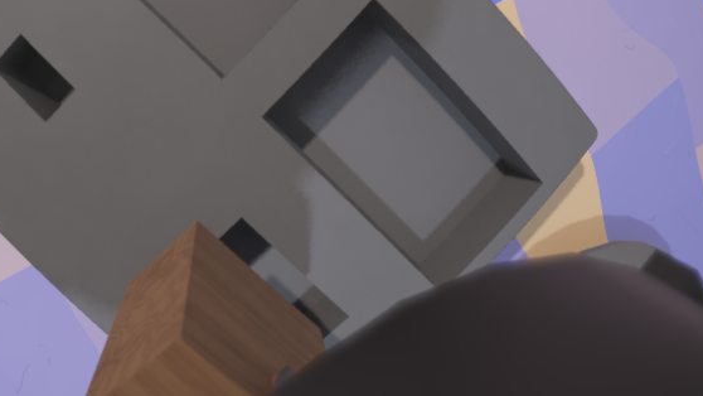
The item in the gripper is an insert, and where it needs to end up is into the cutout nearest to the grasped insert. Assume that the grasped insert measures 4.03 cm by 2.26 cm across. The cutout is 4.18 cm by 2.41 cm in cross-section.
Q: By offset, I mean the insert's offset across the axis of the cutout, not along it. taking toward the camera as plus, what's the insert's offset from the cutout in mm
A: +7 mm
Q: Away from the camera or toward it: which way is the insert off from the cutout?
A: toward
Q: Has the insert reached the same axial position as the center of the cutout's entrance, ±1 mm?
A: No
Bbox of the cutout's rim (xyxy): [175, 217, 349, 371]
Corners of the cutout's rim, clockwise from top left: [175, 277], [241, 217], [349, 316], [284, 371]
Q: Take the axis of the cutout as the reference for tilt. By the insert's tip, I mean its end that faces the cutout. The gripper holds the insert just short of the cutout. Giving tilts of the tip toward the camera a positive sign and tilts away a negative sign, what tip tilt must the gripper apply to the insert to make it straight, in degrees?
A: -2°
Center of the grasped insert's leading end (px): [225, 308]
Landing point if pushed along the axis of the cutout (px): [227, 276]
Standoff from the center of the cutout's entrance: 20 mm
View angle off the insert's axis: 28°
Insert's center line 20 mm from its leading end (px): [225, 353]
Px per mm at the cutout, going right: 3.8
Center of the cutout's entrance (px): [264, 299]
